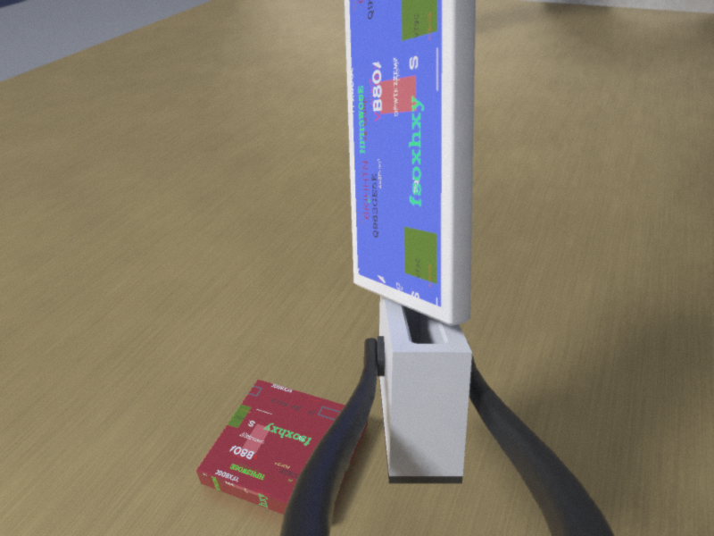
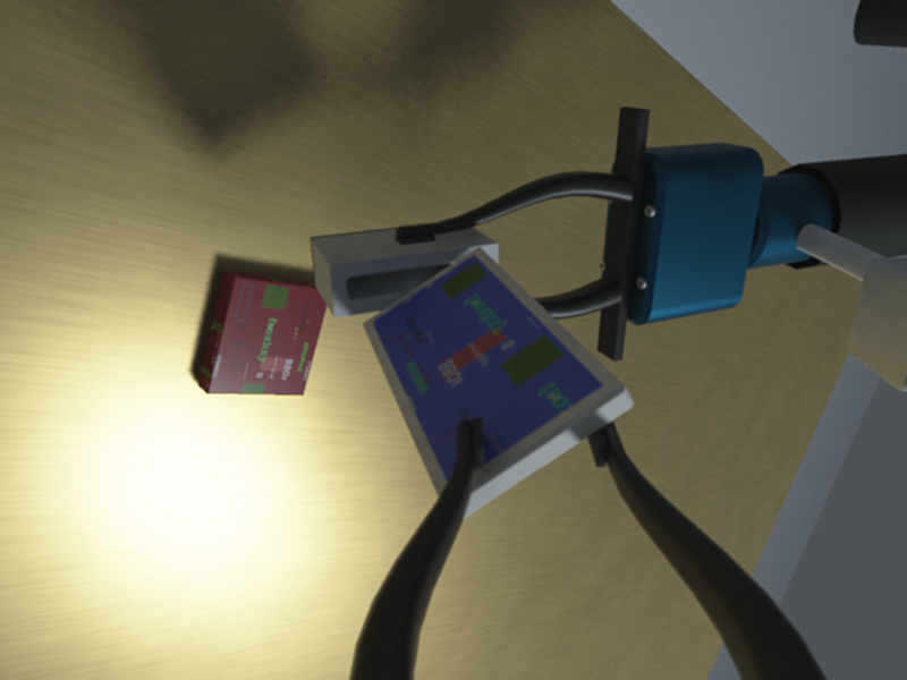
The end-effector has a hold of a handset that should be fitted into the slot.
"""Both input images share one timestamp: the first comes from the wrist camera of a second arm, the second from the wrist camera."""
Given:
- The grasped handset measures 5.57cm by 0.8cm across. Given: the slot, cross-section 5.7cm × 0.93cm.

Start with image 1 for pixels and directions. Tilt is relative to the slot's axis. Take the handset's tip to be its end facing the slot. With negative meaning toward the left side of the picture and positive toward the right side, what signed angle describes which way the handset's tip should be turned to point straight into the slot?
-2.6°
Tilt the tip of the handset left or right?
Left
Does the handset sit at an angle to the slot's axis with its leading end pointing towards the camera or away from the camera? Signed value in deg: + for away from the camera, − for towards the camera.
-3.5
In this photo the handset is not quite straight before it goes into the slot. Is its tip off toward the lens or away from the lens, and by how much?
Toward the lens, 3.5°
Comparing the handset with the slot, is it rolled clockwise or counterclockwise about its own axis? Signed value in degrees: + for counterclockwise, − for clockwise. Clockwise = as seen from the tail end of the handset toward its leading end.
29.1
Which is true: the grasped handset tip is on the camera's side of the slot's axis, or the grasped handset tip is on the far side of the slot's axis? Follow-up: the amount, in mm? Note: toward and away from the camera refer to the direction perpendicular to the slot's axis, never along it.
Camera's side, 2.4 mm
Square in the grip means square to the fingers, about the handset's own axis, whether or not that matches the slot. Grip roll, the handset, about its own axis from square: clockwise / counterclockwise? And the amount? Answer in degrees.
Counterclockwise, 28.0 deg
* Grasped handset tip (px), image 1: [405, 301]
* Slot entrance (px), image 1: [418, 306]
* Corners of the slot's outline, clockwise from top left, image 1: [397, 278], [422, 278], [445, 342], [412, 342]
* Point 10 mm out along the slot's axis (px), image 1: [419, 277]
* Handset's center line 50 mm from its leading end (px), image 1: [403, 143]
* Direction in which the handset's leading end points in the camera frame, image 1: [0.03, 0.97, 0.23]
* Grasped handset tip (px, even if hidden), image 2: [424, 291]
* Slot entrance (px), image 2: [418, 279]
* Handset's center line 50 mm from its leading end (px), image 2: [462, 344]
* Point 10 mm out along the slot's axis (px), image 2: [426, 287]
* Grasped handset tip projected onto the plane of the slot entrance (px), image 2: [423, 289]
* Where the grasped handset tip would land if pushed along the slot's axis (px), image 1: [405, 308]
